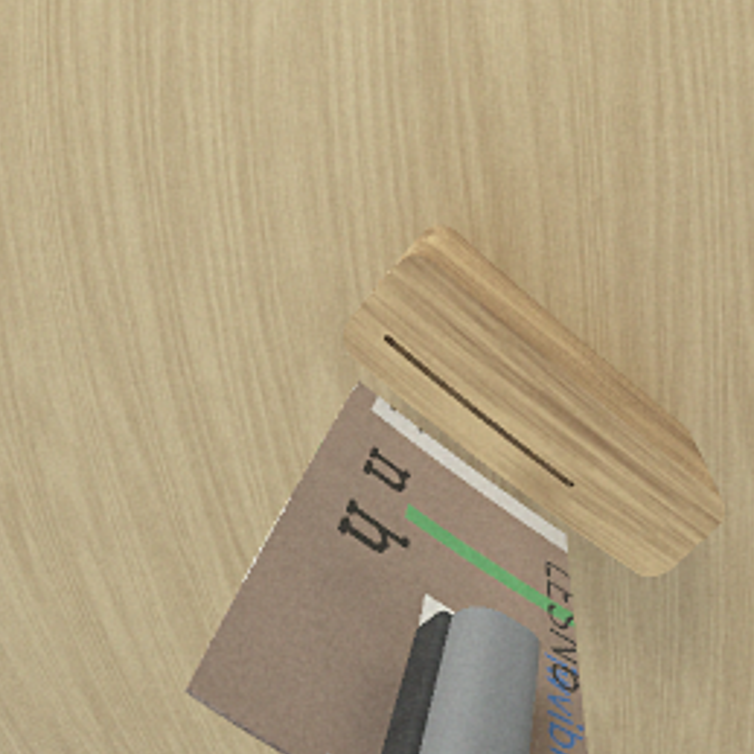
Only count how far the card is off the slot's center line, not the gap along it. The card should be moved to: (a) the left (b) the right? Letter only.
b
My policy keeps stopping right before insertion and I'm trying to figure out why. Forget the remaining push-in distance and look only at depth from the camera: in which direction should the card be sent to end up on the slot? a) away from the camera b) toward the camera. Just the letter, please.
b
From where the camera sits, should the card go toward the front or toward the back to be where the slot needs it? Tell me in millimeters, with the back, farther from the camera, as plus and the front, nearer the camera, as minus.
-4 mm
